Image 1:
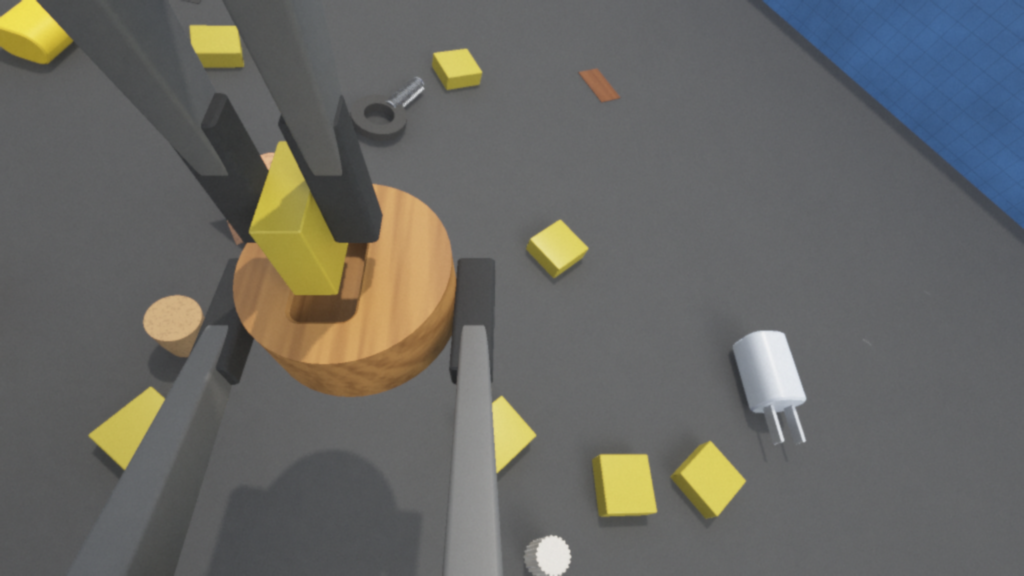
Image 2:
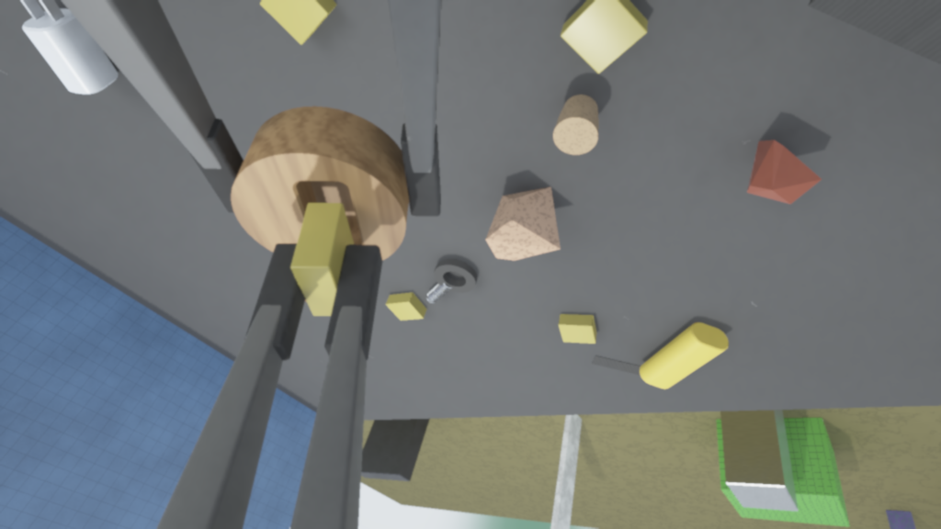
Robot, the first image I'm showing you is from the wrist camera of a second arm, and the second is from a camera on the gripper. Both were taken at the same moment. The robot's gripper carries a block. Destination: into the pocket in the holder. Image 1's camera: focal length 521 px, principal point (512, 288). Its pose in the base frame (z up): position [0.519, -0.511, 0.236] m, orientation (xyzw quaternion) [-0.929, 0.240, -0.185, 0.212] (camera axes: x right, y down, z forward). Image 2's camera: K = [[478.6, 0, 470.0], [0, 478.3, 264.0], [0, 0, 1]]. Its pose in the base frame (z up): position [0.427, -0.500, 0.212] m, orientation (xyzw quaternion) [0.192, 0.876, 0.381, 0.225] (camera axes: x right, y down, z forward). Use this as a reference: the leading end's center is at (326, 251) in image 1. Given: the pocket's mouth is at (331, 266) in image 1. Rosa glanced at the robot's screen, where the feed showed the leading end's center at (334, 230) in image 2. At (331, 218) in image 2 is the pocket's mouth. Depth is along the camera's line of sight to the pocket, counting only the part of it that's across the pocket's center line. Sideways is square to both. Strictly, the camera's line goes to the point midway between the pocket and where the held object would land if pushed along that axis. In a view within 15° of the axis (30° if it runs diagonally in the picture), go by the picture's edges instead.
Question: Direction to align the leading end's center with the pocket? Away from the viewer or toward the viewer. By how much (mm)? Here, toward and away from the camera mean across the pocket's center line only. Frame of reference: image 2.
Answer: toward, 2.1 mm

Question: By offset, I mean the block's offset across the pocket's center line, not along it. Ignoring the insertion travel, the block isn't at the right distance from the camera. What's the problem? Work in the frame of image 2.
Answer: It's too far from the camera.

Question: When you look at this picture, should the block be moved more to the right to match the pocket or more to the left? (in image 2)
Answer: left

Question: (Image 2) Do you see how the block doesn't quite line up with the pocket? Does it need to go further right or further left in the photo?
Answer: It needs to go further left.

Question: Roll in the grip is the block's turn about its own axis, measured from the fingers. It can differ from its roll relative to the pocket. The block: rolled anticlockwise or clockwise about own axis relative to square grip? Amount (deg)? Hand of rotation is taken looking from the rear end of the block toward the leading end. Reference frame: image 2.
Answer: 0°

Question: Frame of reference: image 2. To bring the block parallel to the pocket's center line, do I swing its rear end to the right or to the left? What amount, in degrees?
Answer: left, 1°

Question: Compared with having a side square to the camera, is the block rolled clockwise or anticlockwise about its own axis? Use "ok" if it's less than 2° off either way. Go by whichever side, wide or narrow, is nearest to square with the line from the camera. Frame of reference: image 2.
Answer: anticlockwise

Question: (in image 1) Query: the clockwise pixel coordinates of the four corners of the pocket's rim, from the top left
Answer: (311, 217), (371, 217), (352, 320), (285, 320)

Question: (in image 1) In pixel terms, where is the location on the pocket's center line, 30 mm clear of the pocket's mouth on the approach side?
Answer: (285, 180)

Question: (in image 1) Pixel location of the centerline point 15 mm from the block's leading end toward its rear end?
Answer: (303, 211)

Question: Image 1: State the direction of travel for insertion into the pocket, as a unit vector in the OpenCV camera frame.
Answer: [0.00, 0.52, 0.86]

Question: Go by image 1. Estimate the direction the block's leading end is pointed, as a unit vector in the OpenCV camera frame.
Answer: [0.02, 0.52, 0.85]

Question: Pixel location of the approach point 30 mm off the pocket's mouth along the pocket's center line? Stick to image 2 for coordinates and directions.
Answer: (310, 299)

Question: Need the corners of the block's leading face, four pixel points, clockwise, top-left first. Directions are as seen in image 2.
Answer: (307, 202), (342, 202), (357, 255), (326, 255)

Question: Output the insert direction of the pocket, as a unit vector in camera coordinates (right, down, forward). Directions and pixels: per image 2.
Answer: [0.01, -0.80, 0.61]

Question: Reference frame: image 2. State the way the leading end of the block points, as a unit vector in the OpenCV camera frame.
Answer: [-0.01, -0.80, 0.60]

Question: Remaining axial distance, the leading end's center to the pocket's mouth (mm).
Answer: 2.6 mm

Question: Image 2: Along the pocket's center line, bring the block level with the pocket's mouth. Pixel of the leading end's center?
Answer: (335, 224)

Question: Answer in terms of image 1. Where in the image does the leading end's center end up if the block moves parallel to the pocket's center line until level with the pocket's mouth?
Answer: (329, 257)
